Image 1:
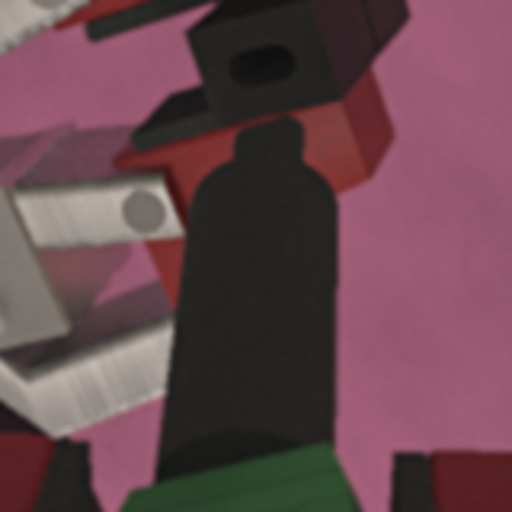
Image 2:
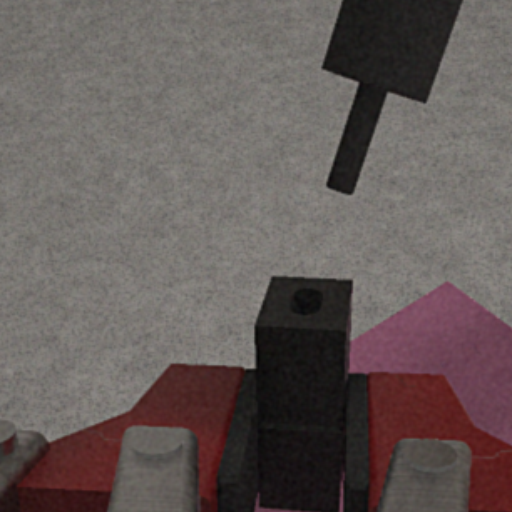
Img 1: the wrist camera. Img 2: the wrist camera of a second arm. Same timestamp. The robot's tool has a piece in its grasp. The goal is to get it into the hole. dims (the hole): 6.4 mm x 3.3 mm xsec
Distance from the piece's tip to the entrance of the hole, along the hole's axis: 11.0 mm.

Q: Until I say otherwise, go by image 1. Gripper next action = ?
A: Swing the piece's back end 17° to the left and 11° toward the top of the picture, pivoting on its leading end. Move the piece 5 mm to the left and 1 mm toward the top of the picture. Then push it straight in.
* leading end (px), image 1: (269, 135)
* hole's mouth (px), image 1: (261, 66)
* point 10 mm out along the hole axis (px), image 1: (220, 107)
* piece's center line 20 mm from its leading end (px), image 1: (257, 293)
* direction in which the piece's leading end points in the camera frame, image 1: [0.08, -0.68, 0.73]
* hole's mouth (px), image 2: (306, 301)
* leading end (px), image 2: (339, 189)
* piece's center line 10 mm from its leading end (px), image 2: (372, 91)
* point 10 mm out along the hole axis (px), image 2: (307, 210)
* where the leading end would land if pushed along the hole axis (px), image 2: (336, 287)
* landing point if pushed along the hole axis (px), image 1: (311, 88)
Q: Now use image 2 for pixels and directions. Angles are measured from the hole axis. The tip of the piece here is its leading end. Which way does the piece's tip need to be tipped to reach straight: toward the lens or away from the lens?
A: Away from the lens, by 11°.
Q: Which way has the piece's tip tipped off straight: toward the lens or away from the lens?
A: Toward the lens, by 11°.
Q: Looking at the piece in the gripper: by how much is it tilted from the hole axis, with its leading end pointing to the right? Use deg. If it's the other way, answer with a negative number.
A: -17
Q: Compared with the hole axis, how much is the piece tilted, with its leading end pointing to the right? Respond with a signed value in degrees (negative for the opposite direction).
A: -17
